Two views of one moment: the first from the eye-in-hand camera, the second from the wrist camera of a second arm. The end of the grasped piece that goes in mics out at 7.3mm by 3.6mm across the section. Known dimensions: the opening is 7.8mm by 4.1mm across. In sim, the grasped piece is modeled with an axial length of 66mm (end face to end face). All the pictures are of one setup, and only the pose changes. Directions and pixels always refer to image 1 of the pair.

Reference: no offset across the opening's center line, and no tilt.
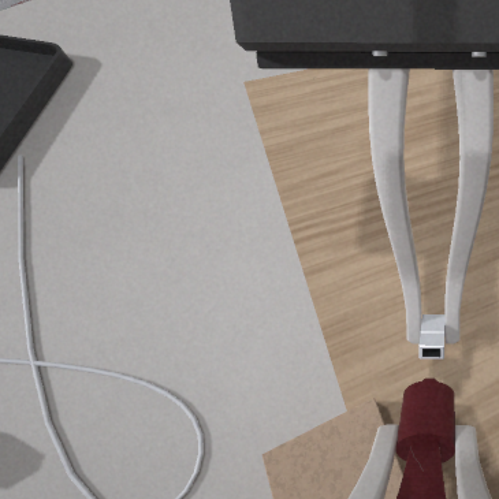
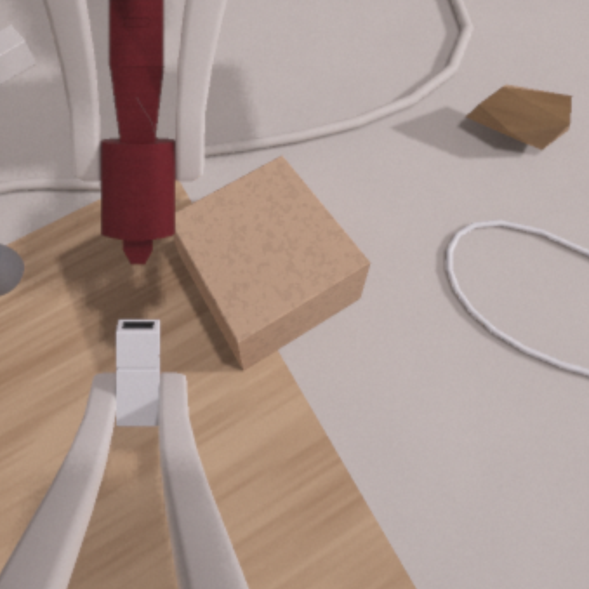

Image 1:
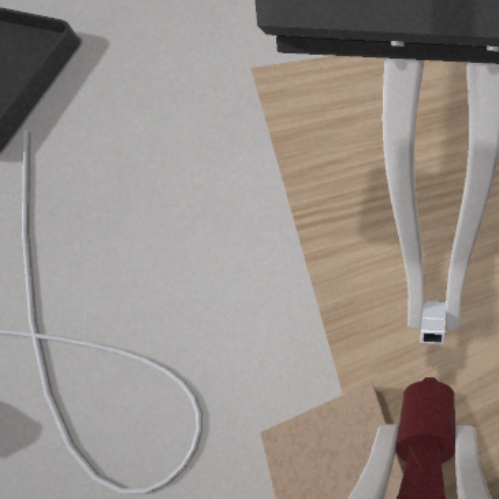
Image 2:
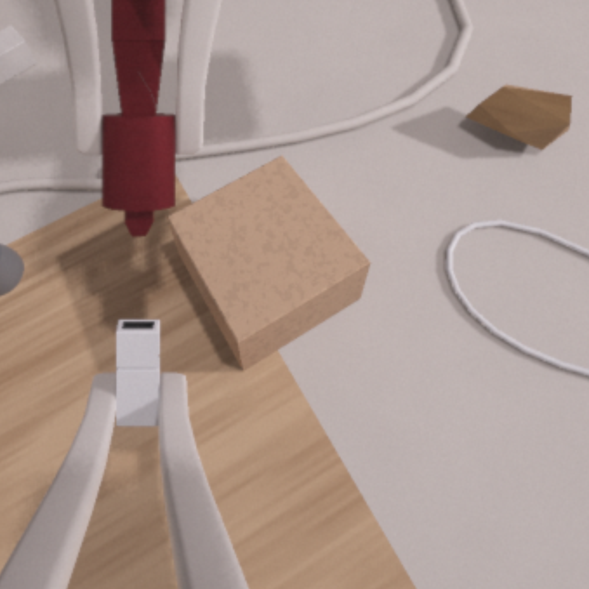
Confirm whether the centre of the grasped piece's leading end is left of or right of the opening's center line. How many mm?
0.0 mm
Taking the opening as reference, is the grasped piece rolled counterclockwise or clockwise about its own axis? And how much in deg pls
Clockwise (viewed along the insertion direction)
Counterclockwise, 3°
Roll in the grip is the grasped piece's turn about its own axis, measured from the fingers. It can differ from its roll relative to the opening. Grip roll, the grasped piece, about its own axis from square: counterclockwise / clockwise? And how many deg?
0°
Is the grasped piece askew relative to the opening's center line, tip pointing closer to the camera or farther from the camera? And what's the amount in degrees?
0°
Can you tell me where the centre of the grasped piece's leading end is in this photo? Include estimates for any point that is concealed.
(430, 379)
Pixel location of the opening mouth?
(432, 337)
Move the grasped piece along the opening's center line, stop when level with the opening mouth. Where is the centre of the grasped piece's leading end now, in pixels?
(432, 342)
